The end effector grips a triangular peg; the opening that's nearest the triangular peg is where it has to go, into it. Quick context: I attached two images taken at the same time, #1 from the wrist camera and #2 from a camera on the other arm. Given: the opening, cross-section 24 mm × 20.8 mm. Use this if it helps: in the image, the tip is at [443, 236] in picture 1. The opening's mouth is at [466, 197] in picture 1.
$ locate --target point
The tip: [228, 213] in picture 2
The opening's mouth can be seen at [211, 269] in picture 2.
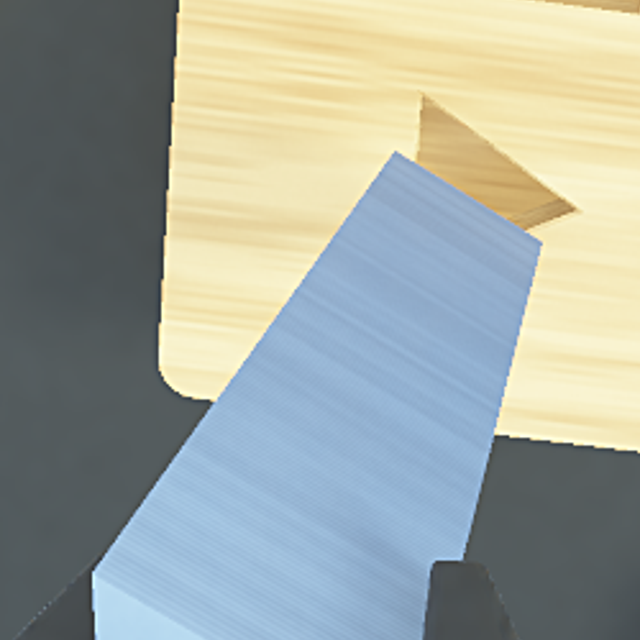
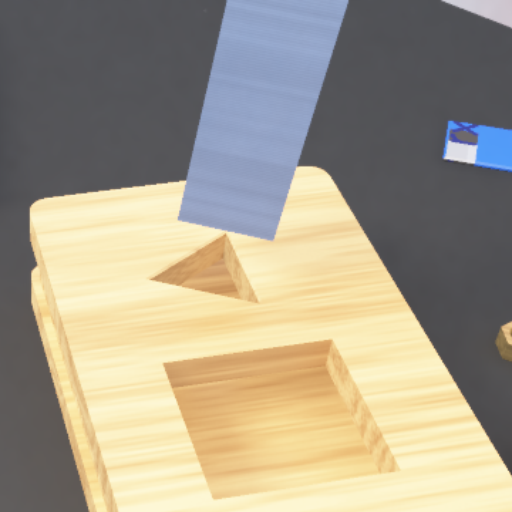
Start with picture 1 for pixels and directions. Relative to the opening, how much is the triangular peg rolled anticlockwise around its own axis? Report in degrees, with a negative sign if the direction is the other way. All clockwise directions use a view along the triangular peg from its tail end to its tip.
6

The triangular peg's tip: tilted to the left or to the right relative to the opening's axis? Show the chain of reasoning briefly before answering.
Tip at [443, 236]
50 mm back along its center line: [360, 412]
If it were straight, that would be at [412, 441]
The difference has a component of 55.2 px to the left
At about 12.09 px/mm, that's 55.2 / 12.09 = 4.6 mm
Its tail end leans asin(4.6 / 50) = 5° that way, so its tip points to the right
Final answer: Right

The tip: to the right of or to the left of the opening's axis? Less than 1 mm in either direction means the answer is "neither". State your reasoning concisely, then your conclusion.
Tip at [443, 236], opening at [466, 197]
Gap along the axis ≈ 14.5 mm
Pushed straight in, it lands at [449, 196]
Its miss has a component of 16.9 px to the left
Scale that way ≈ 8.1 px/mm
Offset = 16.9 / 8.1 = 2.1 mm
Final answer: Left

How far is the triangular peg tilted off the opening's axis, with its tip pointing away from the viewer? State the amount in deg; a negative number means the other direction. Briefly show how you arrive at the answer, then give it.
Tip at [443, 236]
50 mm back along its center line: [360, 412]
If it were straight, that would be at [412, 441]
The difference has a component of 20.6 px toward the viewer
At about 10.79 px/mm, that's 20.6 / 10.79 = 1.9 mm
Its tail end leans asin(1.9 / 50) = 2° that way, so its tip points away from the viewer
Final answer: 2
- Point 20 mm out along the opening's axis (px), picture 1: [459, 254]
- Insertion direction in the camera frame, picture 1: [-0.01, -0.34, 0.94]
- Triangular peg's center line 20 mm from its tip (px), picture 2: [250, 131]
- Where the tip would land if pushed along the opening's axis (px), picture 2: [220, 268]

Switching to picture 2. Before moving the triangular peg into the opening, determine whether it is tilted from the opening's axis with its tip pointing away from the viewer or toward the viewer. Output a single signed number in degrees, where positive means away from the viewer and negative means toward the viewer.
0
